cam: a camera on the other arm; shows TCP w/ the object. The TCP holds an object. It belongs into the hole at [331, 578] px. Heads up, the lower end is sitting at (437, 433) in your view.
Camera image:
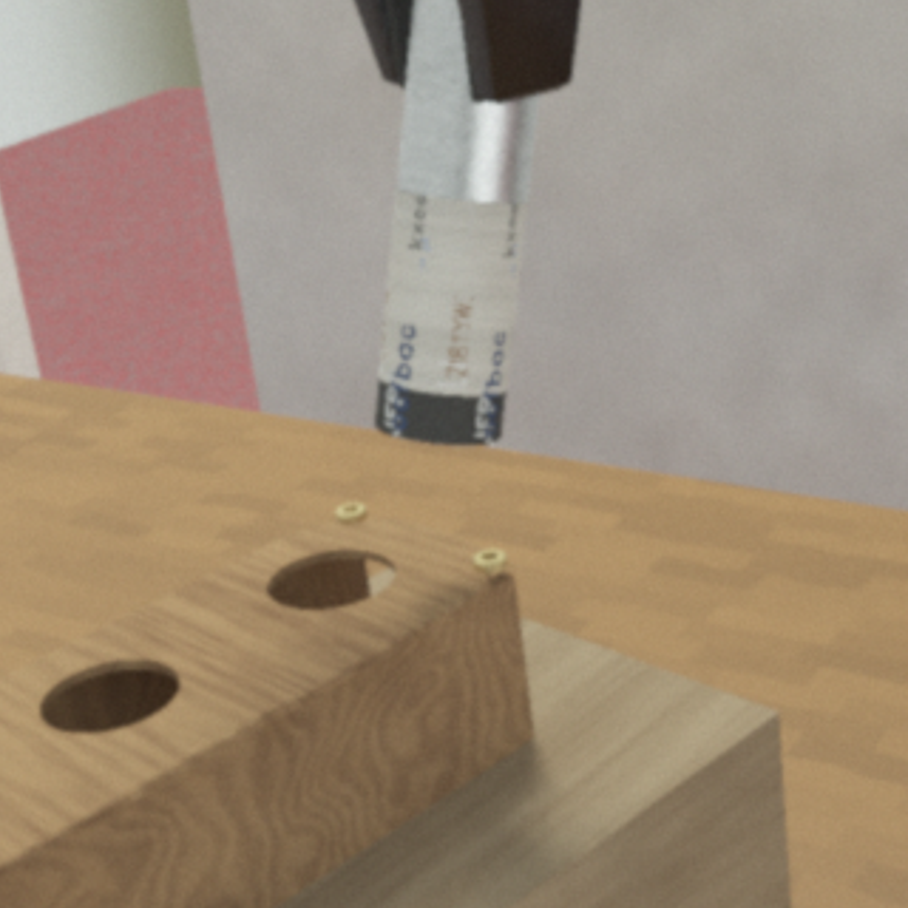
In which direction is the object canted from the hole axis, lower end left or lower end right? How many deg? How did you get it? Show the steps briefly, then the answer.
Lower end at (437, 433)
50 mm back along its center line: (469, 125)
If it were straight, that would be at (396, 134)
The difference has a component of 76.3 px right
At about 6.41 px/mm, that's 76.3 / 6.41 = 11.9 mm
Its back end leans asin(11.9 / 50) = 14° that way, so its lower end points left
Final answer: left, 14 degrees
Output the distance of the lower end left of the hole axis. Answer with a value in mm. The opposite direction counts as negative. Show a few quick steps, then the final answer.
Lower end at (437, 433), hole at (331, 578)
Gap along the axis ≈ 26.0 mm
Pushed straight in, it lands at (457, 574)
Its miss has a component of 125.2 px right
Scale that way ≈ 5.85 px/mm
Offset = 125.2 / 5.85 = 21.4 mm
Final answer: -21.4
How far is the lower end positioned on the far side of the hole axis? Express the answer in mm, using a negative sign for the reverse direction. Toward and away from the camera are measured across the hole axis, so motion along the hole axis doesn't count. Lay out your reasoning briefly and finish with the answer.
Lower end at (437, 433), hole at (331, 578)
Gap along the axis ≈ 26.0 mm
Pushed straight in, it lands at (457, 574)
Its miss has a component of 14.6 px towards the camera
Scale that way ≈ 2.6 px/mm
Offset = 14.6 / 2.6 = 5.6 mm
Final answer: -5.6
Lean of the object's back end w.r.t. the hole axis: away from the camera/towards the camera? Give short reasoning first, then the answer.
If it were straight, the object would be seen about 68° from end-on
It's seen about 78° from end-on
Its back end leans 78 - 68 = 10° away from the camera, so its lower end points towards the camera
Final answer: away
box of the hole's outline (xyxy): [266, 549, 395, 610]
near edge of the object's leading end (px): (444, 447)
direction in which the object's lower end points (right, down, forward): [-0.09, 0.97, 0.21]
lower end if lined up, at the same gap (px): (307, 440)
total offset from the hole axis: 22.1 mm
